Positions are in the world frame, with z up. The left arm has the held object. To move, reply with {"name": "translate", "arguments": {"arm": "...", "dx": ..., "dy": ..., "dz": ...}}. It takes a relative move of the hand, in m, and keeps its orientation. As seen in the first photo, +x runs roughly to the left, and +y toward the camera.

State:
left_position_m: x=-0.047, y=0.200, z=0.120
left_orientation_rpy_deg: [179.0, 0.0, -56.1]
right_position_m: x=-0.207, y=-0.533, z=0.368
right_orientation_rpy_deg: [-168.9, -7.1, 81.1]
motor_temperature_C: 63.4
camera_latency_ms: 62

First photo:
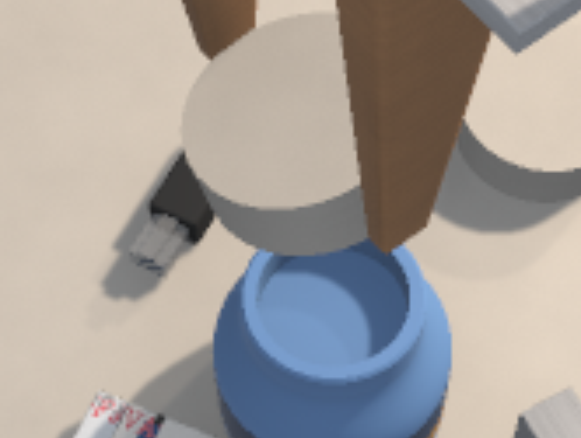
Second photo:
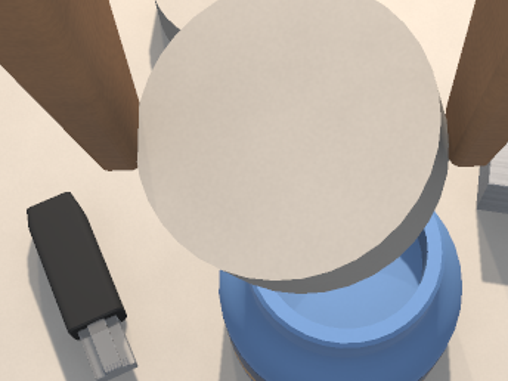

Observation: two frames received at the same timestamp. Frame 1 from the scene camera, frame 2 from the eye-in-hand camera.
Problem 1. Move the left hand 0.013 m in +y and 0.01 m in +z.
{"name": "translate", "arguments": {"arm": "left", "dx": 0.000, "dy": 0.013, "dz": 0.010}}
